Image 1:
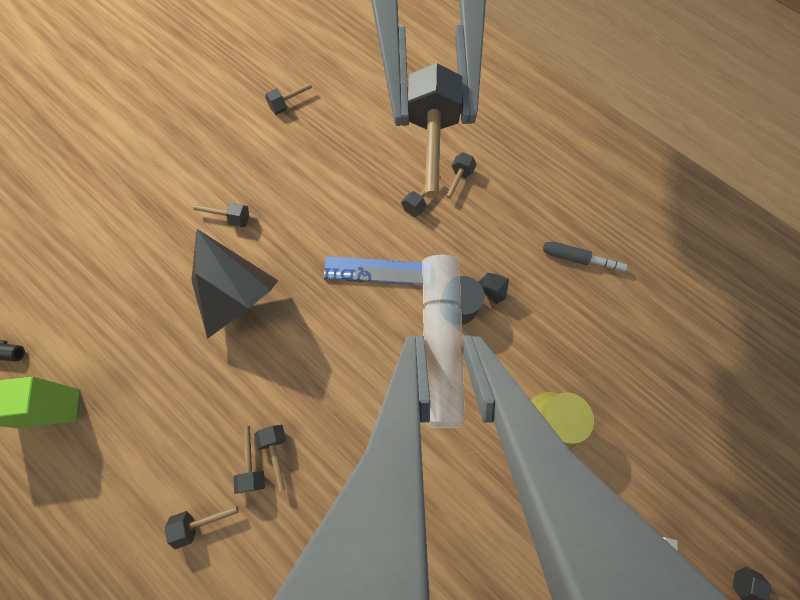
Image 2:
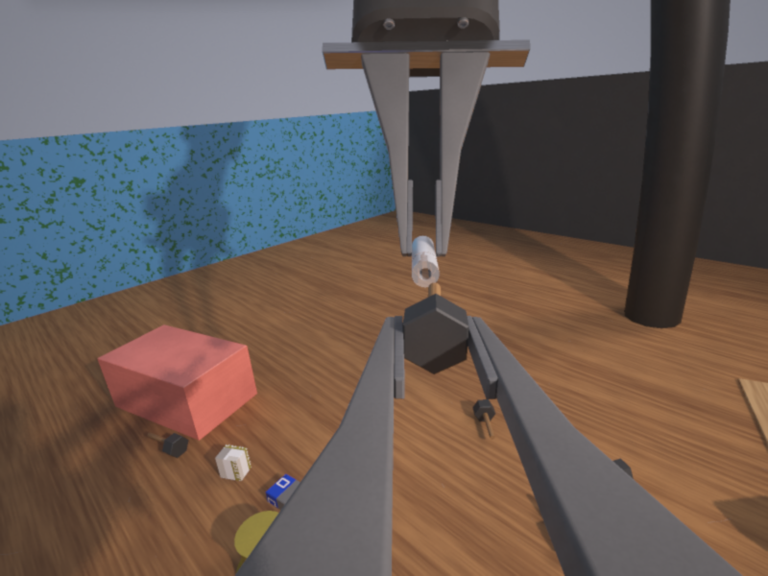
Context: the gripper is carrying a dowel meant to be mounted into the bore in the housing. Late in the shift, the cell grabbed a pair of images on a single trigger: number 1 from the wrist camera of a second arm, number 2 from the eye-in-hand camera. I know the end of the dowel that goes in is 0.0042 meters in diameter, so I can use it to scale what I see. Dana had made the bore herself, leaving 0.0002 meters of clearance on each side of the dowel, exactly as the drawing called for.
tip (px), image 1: (431, 194)
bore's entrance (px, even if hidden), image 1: (440, 261)
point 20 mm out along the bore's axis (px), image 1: (439, 199)
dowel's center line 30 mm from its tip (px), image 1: (434, 110)
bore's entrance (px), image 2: (425, 274)
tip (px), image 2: (434, 288)
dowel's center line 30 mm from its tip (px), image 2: (434, 326)
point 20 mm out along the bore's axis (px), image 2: (427, 291)
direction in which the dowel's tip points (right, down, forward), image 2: [0.09, -0.35, 0.93]
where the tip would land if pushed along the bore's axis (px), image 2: (431, 270)
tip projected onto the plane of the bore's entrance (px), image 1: (433, 259)
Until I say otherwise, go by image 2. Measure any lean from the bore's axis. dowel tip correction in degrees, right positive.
-3
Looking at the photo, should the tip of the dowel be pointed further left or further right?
It should be pointed further left.
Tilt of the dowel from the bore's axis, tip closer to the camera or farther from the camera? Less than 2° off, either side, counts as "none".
none
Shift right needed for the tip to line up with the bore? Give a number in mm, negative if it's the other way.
-3
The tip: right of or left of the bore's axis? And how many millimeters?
right, 3 mm
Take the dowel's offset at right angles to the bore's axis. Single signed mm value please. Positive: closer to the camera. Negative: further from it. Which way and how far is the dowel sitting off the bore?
1
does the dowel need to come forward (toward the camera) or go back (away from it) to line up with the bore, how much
back, 1 mm
